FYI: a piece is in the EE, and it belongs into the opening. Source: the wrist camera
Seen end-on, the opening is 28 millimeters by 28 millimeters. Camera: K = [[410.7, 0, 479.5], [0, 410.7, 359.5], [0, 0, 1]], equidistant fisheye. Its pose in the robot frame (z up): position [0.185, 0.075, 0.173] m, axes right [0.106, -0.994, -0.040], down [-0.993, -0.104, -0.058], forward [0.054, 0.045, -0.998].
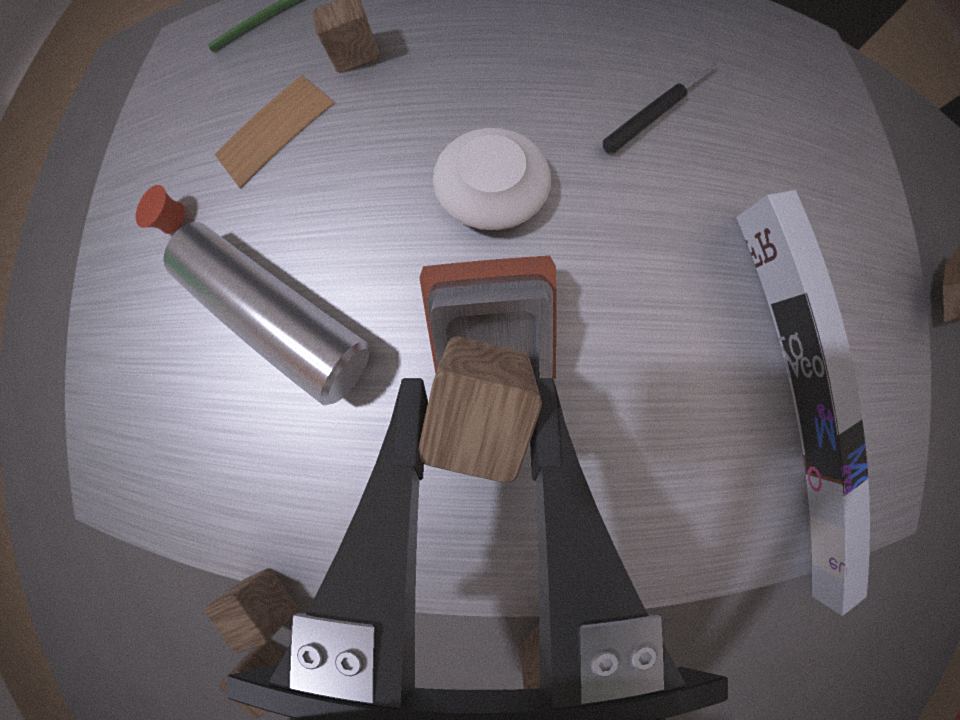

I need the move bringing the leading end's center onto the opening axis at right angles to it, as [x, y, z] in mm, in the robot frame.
[2.0, -4.2, 0.9]
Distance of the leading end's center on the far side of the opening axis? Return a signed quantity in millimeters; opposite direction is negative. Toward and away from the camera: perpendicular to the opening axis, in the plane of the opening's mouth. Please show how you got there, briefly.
Leading end at [481, 382], opening at [494, 354]
Gap along the axis ≈ 12.1 mm
Pushed straight in, it lands at [480, 359]
Its miss has a component of 4.5 px farther from the camera
Scale that way ≈ 2.74 px/mm
Offset = 4.5 / 2.74 = 1.6 mm
=> +1.6
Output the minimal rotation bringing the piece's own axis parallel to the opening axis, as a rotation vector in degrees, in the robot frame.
[4, -14, 1]
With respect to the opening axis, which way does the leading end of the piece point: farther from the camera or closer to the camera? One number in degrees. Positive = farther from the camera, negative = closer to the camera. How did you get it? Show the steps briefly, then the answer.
If it were straight, the piece would be seen about 35° from end-on
It's seen about 21° from end-on
Its tail end leans 35 - 21 = 14° closer to the camera, so its leading end points farther from the camera
=> +14
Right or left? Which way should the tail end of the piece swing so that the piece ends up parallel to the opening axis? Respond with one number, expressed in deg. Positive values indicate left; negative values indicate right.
-2
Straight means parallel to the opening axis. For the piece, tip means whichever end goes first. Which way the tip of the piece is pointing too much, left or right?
It points too much to the right.
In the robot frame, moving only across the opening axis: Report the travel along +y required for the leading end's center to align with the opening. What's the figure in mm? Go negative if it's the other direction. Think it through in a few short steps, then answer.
Move right ≈ 4.5 mm, along [0.16, -0.99, -0.02]
Move farther from the camera ≈ -1.6 mm, along [-0.81, -0.12, -0.58]
y: 4.5 × -0.99 + -1.6 × -0.12 = -4.3 mm
=> -4.3
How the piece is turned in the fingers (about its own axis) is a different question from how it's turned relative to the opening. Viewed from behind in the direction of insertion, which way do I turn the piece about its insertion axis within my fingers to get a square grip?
Anticlockwise
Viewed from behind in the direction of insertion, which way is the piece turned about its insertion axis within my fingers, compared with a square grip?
Clockwise
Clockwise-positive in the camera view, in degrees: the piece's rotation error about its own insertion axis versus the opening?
19°
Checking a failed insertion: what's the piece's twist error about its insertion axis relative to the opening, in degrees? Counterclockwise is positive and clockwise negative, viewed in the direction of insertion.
-19°
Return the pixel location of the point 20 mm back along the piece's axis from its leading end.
[479, 411]
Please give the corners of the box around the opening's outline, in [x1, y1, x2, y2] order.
[443, 310, 539, 394]
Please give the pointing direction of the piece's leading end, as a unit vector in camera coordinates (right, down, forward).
[0.03, -0.30, 0.95]
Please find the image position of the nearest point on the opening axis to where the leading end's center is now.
[496, 376]
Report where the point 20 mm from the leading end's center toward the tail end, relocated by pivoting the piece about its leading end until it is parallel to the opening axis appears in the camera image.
[482, 428]
